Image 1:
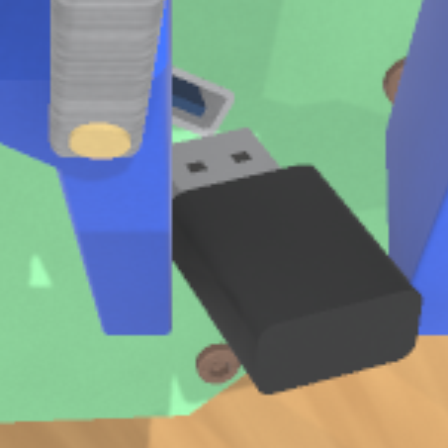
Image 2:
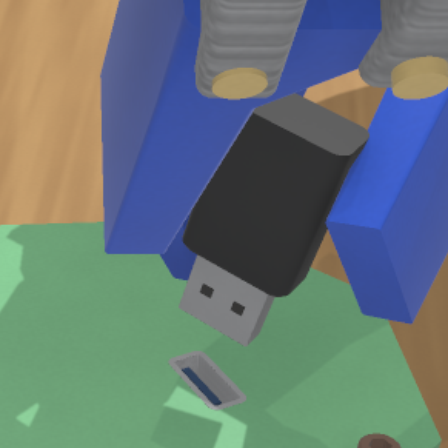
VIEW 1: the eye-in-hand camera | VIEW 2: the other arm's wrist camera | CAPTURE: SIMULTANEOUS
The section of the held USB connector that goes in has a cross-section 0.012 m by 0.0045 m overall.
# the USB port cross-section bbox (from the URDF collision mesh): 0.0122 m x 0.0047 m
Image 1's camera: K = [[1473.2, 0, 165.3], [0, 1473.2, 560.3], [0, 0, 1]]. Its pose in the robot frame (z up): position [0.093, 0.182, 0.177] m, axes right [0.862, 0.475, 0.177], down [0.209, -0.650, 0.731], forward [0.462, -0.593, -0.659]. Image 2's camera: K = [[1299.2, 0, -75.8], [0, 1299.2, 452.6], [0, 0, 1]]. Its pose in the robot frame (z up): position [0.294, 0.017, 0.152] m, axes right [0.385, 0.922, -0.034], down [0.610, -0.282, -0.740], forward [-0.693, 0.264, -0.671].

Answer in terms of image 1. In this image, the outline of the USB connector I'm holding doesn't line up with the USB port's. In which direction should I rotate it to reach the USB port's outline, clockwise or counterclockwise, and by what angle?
Clockwise, 29°.
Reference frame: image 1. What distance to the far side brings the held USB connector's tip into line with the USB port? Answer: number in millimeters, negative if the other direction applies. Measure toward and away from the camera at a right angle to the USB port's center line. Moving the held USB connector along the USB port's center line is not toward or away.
-0.6
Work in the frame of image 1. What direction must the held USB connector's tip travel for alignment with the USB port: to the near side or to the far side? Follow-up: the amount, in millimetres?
0.6 mm to the near side
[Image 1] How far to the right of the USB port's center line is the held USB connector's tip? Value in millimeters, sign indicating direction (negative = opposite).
0.5
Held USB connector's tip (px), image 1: (199, 154)
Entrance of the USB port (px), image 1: (174, 96)
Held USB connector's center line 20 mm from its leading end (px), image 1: (271, 251)
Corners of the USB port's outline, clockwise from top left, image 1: (138, 60), (227, 97), (208, 130), (119, 94)
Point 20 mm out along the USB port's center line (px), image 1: (207, 191)
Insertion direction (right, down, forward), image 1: [-0.18, -0.73, 0.66]
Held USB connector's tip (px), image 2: (218, 320)
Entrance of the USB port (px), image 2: (206, 379)
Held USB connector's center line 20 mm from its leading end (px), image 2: (260, 215)
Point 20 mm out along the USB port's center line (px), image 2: (222, 273)
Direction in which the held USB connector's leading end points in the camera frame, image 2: [-0.12, 0.66, 0.74]
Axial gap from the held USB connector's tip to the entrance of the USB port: 12.0 mm
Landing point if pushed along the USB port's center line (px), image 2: (209, 382)
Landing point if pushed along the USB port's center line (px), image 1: (179, 98)
